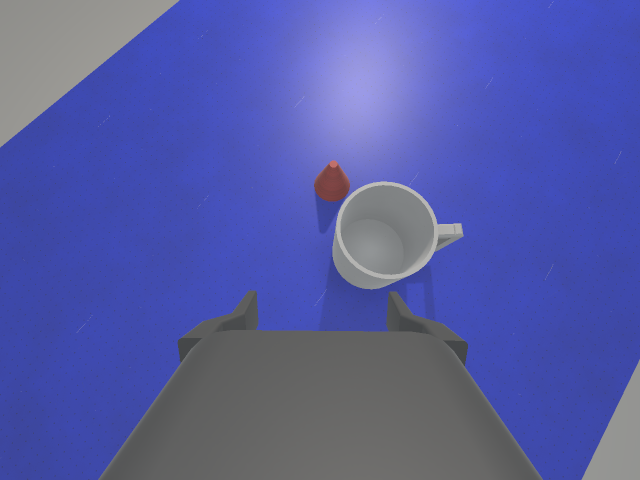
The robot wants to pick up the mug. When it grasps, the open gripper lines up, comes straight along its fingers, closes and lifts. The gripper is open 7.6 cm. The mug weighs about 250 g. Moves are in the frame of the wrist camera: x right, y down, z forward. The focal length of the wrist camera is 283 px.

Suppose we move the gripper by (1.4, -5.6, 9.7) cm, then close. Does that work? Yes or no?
Yes

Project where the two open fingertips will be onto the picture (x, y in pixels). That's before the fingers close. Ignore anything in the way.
(296, 223) and (377, 223)

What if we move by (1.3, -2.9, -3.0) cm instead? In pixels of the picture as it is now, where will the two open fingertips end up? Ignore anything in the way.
(271, 262) and (429, 263)

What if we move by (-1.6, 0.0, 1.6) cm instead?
(237, 302) and (356, 303)

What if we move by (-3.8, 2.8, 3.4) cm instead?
(215, 336) and (322, 337)

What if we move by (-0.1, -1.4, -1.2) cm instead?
(250, 286) and (389, 288)
